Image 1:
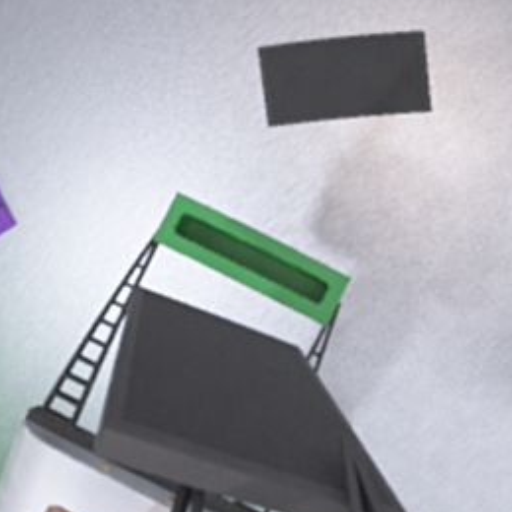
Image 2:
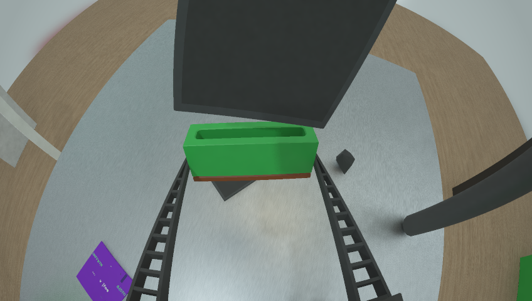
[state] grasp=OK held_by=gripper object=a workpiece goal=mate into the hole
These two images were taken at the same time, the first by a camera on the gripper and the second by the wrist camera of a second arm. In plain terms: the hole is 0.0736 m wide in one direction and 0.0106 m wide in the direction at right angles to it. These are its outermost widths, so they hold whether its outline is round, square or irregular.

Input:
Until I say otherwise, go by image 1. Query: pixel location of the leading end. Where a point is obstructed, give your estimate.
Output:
[216, 323]
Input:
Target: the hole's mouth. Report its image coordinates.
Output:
[251, 257]
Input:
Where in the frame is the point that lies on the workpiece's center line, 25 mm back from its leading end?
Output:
[221, 340]
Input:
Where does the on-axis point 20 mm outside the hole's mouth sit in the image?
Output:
[249, 253]
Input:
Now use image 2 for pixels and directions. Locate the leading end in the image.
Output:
[253, 114]
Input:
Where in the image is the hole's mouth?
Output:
[250, 131]
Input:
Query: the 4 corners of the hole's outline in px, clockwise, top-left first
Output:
[197, 129], [303, 126], [306, 135], [194, 138]
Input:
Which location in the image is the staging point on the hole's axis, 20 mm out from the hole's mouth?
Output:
[249, 105]
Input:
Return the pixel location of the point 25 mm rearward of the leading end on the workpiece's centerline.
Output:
[269, 66]
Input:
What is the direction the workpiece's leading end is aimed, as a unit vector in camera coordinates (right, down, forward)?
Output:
[-0.27, 0.63, 0.73]
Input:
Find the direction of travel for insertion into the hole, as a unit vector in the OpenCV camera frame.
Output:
[-0.02, 0.75, 0.67]
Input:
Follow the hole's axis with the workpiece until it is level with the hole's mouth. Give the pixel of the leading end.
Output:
[254, 165]
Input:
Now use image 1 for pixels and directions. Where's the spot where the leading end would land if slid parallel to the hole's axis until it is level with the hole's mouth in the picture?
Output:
[222, 322]
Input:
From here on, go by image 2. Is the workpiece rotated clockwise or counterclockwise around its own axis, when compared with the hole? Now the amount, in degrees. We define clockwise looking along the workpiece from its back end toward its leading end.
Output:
4 degrees counterclockwise
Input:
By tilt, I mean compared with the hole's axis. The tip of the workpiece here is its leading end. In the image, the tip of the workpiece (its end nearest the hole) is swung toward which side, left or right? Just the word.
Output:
left
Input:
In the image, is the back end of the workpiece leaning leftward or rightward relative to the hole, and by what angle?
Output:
Rightward, 14°
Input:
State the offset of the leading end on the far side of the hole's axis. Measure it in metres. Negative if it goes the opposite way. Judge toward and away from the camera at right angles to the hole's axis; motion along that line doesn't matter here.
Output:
-0.0313
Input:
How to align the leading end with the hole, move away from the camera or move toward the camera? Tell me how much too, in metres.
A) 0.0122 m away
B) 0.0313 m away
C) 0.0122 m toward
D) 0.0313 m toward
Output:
B
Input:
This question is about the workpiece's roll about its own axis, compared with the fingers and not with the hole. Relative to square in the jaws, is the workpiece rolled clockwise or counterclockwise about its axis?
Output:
Clockwise
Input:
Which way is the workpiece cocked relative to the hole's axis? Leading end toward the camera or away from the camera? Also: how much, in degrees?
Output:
8 degrees away
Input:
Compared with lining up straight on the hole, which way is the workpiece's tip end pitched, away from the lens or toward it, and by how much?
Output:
Away from the lens, 8°
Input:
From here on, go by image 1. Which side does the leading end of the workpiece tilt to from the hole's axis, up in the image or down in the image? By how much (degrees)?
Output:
14 degrees up
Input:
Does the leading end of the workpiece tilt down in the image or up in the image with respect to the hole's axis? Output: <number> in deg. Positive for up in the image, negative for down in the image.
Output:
14
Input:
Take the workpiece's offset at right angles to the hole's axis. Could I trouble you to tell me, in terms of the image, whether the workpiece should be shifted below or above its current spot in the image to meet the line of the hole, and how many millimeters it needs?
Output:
Above, 28.7 mm
